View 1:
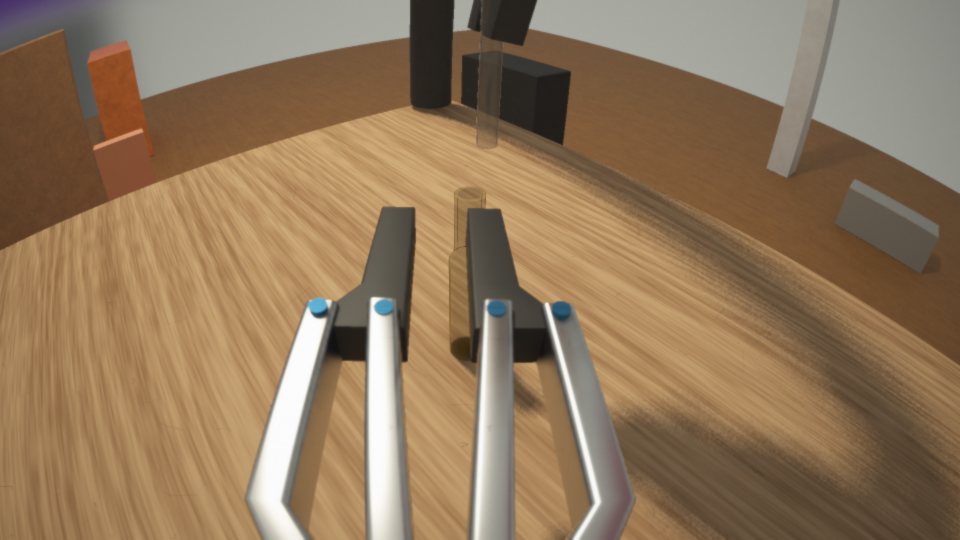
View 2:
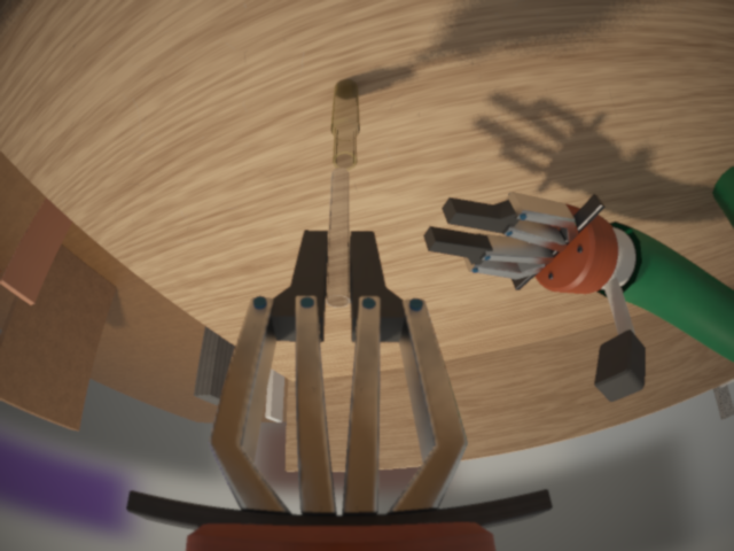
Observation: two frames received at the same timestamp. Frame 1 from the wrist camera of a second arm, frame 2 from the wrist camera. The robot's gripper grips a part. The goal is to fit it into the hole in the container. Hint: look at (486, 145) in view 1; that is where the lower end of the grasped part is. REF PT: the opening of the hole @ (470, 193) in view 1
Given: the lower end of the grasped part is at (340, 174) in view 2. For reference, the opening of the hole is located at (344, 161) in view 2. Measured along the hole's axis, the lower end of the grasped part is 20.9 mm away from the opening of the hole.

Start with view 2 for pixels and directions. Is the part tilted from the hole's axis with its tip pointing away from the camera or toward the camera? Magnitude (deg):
0°

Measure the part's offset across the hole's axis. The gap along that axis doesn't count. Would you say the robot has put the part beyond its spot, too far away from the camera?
No

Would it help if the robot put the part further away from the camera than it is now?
Yes

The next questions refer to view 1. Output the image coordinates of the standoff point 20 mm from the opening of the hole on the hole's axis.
(471, 150)

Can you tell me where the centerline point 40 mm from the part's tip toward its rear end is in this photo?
(491, 51)

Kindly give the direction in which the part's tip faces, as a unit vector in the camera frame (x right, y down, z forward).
[-0.04, 0.80, 0.60]

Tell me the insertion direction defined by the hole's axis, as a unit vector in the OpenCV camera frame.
[-0.03, 0.80, 0.60]

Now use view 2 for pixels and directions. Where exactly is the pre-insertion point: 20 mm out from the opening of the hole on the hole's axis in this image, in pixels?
(344, 184)

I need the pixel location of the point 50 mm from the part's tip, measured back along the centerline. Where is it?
(338, 251)

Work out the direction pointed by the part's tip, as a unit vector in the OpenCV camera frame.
[-0.04, -0.82, 0.57]

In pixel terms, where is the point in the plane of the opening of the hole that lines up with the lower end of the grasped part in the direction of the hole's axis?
(340, 150)

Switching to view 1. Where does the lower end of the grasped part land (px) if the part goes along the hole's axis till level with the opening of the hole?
(484, 189)

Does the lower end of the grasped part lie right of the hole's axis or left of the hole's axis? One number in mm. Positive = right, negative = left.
6.2
